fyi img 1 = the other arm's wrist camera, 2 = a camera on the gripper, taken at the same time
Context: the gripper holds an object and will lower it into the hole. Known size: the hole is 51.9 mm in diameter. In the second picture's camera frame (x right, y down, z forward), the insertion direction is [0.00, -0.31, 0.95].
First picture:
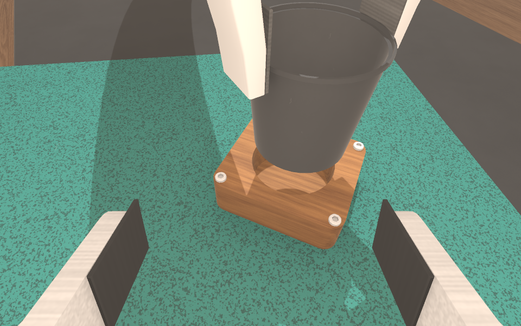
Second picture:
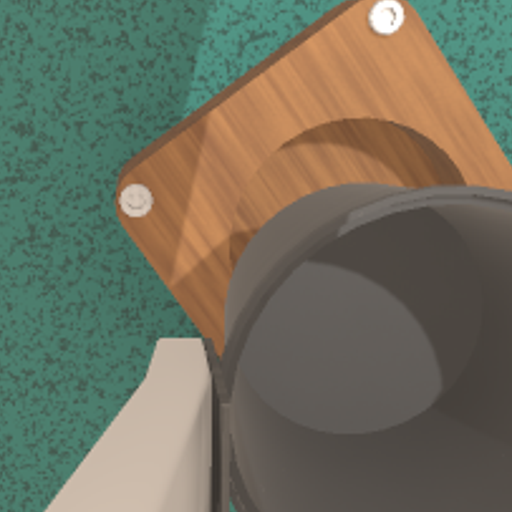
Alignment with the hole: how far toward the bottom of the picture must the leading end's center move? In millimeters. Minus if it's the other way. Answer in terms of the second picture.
-7.9

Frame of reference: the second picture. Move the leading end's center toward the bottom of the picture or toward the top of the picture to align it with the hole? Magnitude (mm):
7.9 mm up
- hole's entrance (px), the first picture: [293, 160]
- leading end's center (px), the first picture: [299, 137]
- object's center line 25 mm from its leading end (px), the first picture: [306, 100]
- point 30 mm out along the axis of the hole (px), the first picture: [299, 125]
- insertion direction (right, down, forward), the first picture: [-0.03, 0.65, 0.76]
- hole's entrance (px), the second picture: [353, 244]
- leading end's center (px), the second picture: [355, 314]
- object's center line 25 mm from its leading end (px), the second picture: [385, 350]
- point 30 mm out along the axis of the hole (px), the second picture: [385, 273]
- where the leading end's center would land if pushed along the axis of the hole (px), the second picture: [327, 281]
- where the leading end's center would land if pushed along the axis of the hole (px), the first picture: [293, 172]
